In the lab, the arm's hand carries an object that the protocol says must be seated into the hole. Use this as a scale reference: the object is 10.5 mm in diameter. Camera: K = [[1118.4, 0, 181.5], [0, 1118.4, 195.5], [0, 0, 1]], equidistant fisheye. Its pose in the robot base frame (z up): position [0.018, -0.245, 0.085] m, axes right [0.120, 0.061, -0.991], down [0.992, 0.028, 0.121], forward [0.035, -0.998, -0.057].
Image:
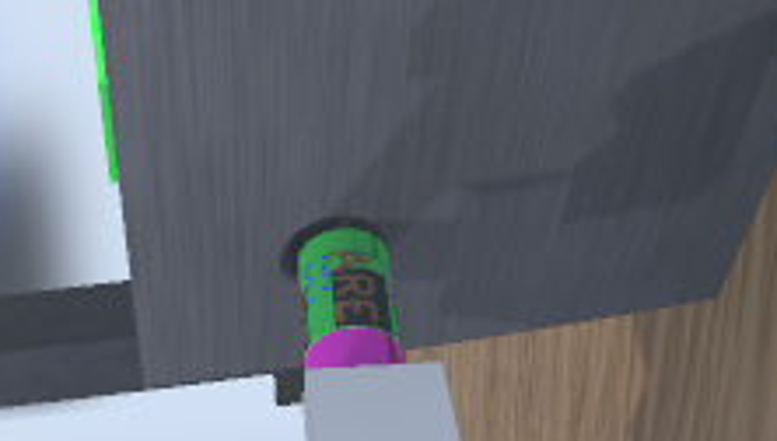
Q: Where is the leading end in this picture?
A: (343, 258)

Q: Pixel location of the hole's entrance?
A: (333, 253)

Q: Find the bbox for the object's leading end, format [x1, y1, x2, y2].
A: [300, 227, 385, 286]

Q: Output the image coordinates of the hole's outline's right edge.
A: (379, 239)

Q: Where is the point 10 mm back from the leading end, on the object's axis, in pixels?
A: (350, 323)

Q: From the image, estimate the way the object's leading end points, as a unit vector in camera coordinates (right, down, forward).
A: [0.02, -0.69, 0.73]

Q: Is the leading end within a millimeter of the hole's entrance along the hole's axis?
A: Yes

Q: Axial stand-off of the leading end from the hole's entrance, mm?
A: 0.9 mm

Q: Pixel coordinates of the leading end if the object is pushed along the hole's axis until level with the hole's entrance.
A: (341, 252)

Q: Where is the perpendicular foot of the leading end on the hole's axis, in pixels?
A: (334, 259)

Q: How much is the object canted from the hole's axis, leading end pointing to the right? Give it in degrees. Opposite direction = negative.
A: 8

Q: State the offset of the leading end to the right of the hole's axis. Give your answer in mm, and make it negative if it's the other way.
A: 1.0

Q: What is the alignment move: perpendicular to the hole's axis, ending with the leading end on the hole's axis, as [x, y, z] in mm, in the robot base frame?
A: [0.0, 0.0, 1.0]

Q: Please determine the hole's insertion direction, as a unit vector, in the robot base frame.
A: [-0.69, -0.72, 0.00]

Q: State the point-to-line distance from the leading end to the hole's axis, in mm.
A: 1.0
